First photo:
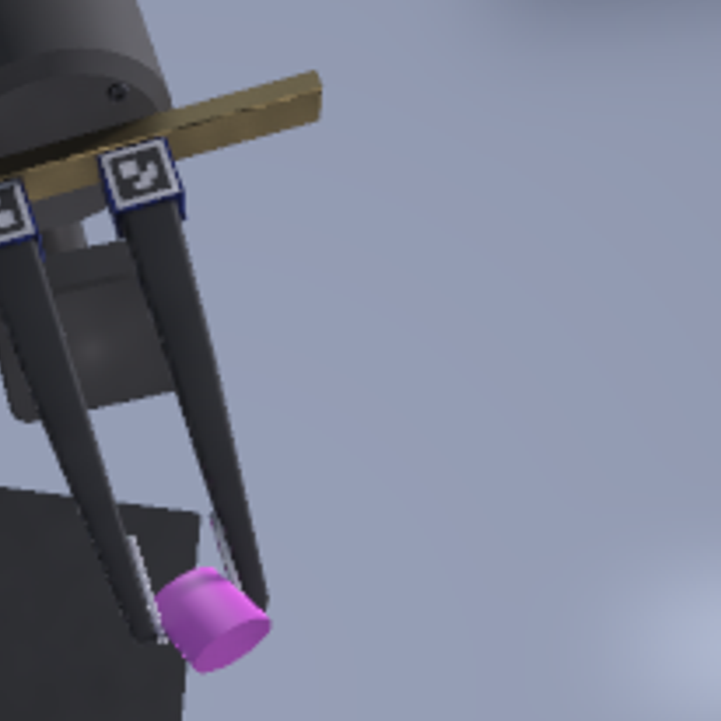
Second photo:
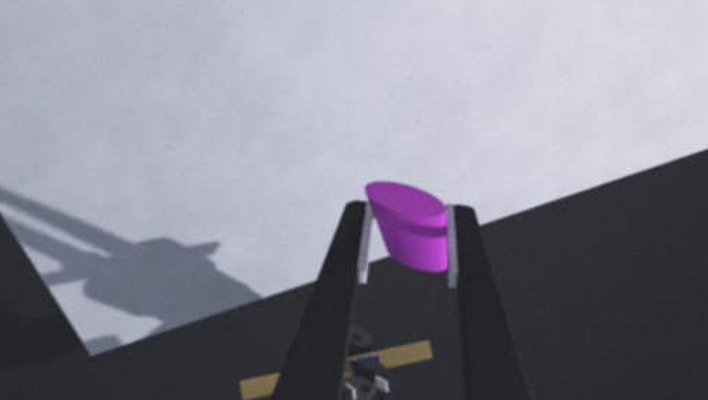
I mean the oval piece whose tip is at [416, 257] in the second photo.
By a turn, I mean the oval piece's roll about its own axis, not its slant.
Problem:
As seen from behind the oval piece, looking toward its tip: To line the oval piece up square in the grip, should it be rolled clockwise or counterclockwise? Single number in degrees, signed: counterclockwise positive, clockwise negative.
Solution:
16.2
